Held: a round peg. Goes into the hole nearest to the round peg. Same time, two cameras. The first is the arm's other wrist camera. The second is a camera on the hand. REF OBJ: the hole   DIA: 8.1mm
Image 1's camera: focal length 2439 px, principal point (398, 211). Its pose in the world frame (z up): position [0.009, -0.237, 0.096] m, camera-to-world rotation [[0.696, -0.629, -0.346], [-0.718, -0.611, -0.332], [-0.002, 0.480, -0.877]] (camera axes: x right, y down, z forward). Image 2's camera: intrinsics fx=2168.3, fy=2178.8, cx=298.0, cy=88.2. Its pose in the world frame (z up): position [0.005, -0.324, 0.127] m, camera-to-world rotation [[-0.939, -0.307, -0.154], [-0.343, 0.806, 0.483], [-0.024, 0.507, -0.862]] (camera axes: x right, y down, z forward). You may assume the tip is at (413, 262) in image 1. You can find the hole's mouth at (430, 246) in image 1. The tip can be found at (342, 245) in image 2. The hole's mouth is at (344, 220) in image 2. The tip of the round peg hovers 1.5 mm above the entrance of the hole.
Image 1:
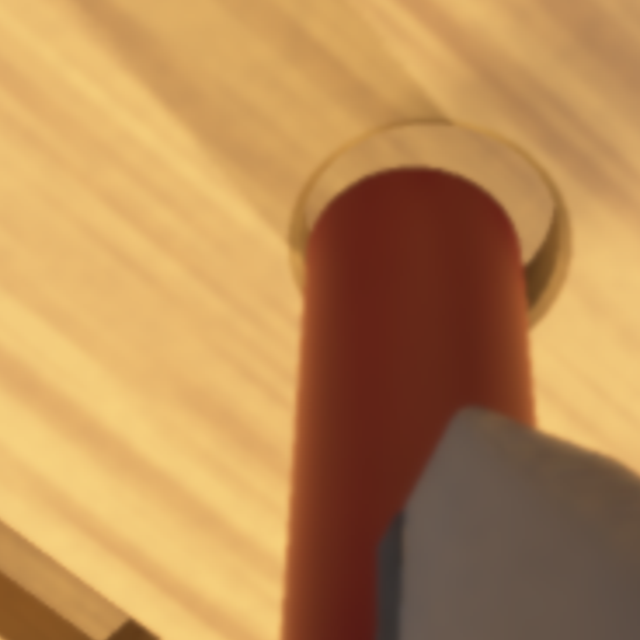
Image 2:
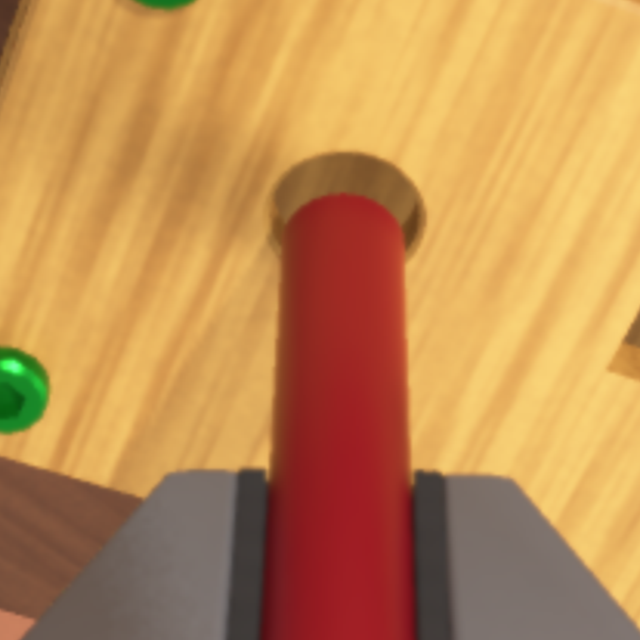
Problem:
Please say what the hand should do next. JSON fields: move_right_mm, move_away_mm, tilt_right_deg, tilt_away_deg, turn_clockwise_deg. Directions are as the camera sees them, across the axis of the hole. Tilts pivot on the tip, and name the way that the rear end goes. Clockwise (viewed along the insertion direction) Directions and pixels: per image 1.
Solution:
{"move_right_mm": 0.5, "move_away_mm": 0.3, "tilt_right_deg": 0, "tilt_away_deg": 0, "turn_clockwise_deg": 0}
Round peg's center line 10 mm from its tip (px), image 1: (415, 451)
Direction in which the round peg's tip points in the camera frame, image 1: [0.00, -0.48, 0.88]
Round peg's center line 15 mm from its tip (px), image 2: (340, 426)
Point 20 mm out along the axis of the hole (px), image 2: (341, 466)
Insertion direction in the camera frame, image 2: [0.02, -0.51, 0.86]
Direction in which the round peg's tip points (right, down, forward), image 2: [0.02, -0.50, 0.86]
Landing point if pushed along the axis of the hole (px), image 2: (342, 229)
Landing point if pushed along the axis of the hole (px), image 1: (413, 237)
